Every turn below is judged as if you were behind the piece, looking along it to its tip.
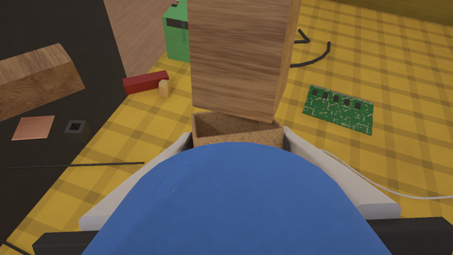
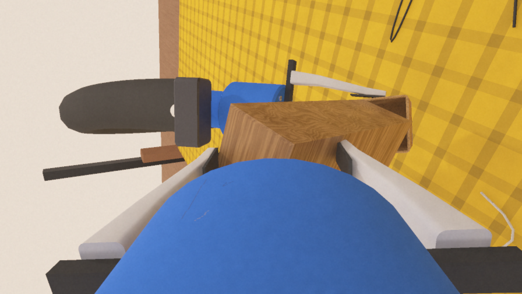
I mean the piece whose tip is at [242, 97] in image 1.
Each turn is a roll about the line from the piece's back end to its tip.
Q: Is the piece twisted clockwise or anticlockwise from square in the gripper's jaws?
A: clockwise

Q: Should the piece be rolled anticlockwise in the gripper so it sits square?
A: yes
